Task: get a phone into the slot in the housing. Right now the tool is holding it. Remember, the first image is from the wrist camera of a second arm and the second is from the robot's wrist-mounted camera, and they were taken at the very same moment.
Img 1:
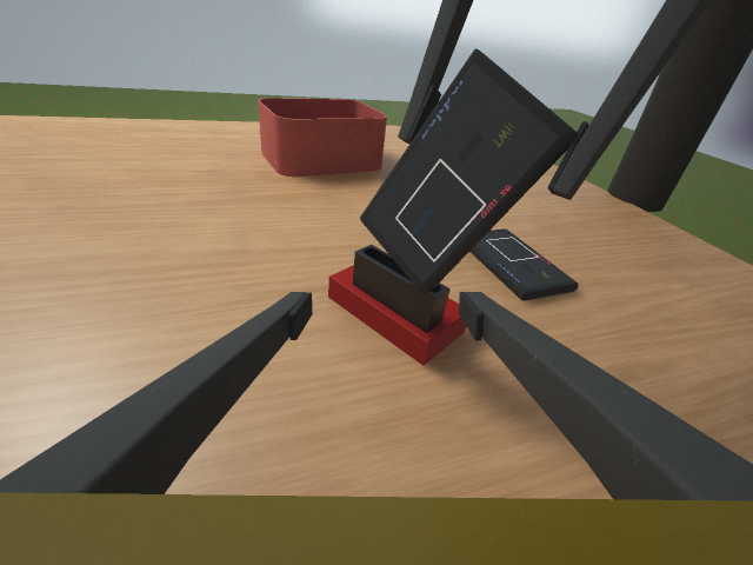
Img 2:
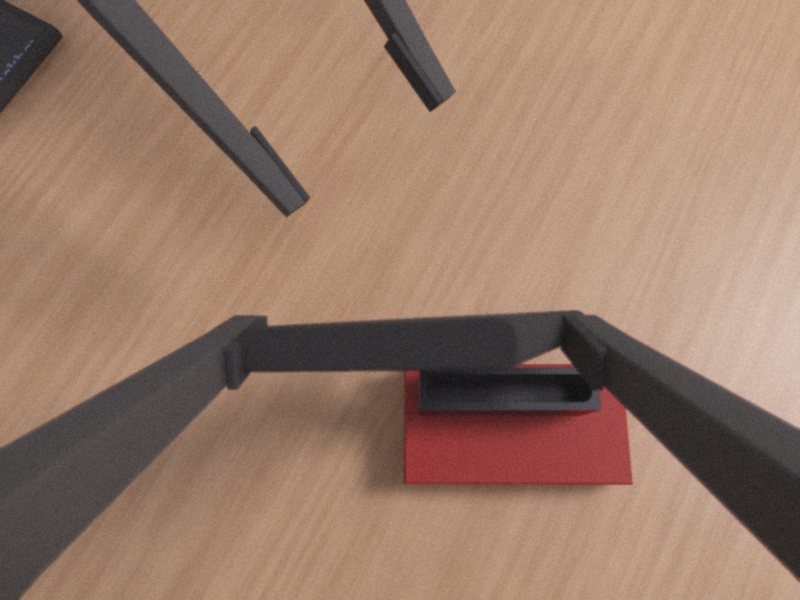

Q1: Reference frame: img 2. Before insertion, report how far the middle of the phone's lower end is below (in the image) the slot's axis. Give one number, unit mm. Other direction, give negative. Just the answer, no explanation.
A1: -19

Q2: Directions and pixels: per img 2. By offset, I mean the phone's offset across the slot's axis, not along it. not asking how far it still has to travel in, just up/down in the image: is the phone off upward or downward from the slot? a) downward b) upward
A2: b

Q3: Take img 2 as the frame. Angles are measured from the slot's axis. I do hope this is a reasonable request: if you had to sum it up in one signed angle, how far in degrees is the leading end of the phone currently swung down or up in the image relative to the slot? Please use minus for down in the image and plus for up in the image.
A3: +14°

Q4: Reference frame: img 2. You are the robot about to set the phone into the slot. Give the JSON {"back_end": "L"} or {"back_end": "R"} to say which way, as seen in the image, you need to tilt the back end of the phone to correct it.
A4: {"back_end": "R"}

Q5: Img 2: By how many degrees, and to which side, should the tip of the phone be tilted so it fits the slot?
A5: 22° to the left

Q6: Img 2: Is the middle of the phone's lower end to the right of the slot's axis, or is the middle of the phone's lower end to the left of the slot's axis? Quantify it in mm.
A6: 7 mm left

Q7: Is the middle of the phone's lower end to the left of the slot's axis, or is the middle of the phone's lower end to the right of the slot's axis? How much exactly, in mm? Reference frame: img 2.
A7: 7 mm left

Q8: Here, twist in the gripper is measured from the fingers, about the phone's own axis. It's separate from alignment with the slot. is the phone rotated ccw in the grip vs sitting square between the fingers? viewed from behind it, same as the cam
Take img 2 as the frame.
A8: yes

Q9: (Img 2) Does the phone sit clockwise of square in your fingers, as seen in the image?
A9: No

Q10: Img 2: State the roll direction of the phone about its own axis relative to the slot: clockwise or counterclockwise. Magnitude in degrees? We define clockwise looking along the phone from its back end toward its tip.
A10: 0°

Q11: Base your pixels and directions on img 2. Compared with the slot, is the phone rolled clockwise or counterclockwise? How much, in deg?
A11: 0°

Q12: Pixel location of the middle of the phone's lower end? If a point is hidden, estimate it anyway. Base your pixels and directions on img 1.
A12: (393, 254)

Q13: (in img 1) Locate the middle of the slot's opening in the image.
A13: (400, 268)

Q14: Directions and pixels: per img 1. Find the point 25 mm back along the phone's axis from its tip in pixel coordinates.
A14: (418, 222)

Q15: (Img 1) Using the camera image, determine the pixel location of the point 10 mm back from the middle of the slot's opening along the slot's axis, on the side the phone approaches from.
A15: (402, 255)

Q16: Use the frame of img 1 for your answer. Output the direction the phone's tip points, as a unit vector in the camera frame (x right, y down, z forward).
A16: [-0.53, 0.64, 0.56]

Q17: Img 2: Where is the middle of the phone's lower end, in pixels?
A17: (496, 327)

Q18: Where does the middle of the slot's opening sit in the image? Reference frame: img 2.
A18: (509, 388)

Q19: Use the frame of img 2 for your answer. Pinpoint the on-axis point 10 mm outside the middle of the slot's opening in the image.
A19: (513, 384)

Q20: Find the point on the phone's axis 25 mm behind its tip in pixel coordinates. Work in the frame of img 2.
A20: (476, 330)

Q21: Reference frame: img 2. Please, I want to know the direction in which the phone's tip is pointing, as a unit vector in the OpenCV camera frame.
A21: [0.40, 0.01, 0.92]

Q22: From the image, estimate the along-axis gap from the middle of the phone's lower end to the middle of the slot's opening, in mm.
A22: 21

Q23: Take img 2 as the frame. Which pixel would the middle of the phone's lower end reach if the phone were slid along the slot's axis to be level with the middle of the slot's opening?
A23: (489, 339)

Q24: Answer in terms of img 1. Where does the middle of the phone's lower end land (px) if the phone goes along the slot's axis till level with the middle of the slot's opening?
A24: (389, 283)
